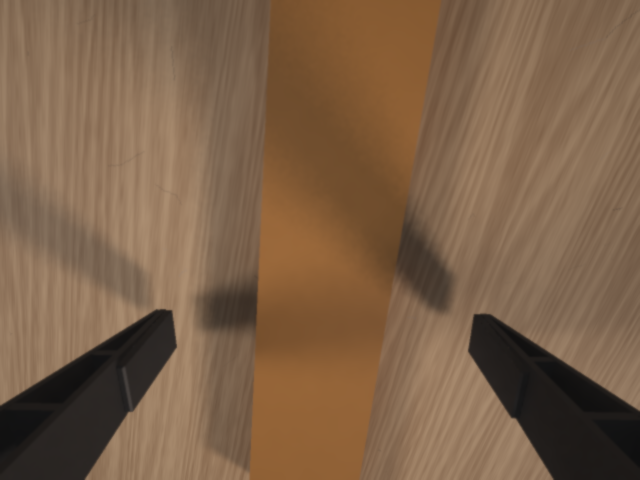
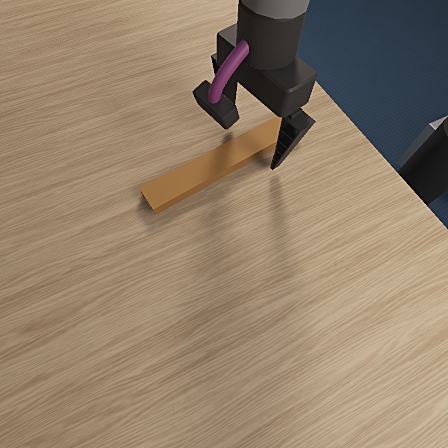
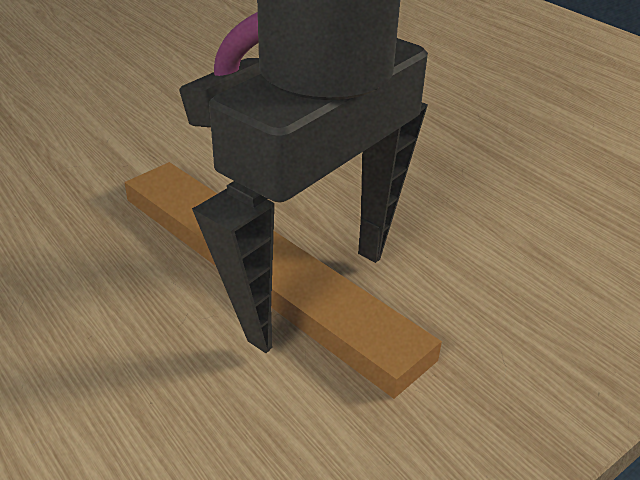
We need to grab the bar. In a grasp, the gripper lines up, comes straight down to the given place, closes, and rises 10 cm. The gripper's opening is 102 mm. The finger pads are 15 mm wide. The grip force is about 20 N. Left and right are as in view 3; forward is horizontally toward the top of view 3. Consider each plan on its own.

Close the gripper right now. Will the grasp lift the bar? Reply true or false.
true

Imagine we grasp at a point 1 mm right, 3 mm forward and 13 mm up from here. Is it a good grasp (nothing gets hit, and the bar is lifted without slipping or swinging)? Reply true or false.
false

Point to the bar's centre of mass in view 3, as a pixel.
(263, 261)

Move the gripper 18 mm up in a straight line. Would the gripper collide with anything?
No.

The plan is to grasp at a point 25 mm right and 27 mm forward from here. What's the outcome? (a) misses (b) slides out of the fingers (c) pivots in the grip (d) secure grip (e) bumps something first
e

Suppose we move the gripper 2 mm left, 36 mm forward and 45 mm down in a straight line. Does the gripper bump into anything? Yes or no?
Yes
